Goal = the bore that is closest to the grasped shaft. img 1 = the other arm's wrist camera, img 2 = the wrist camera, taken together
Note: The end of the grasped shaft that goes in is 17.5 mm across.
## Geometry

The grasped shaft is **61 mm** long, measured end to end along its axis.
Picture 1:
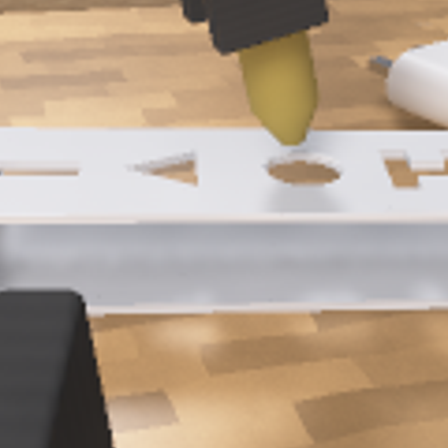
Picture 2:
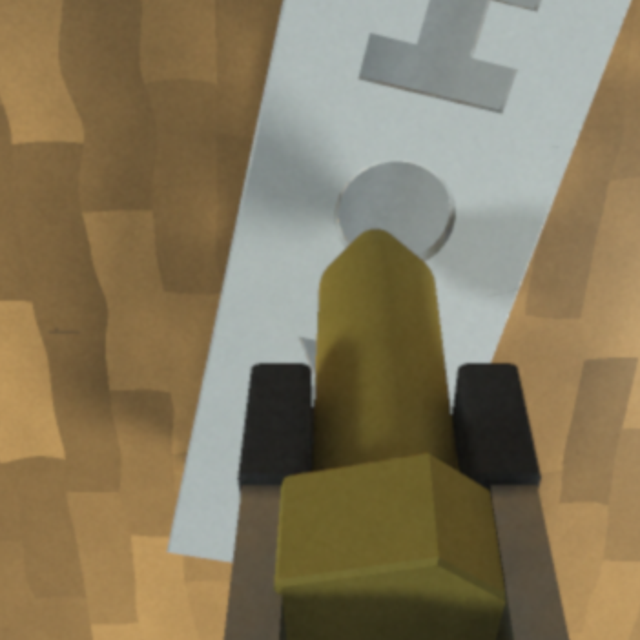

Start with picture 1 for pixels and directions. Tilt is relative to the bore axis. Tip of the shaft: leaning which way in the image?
Right

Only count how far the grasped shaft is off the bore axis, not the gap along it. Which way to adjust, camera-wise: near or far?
Near.

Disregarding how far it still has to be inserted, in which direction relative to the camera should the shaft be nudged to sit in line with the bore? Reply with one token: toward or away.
toward

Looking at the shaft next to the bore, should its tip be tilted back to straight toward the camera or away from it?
Its tip should be tilted back toward the camera.

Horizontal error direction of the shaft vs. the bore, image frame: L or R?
L
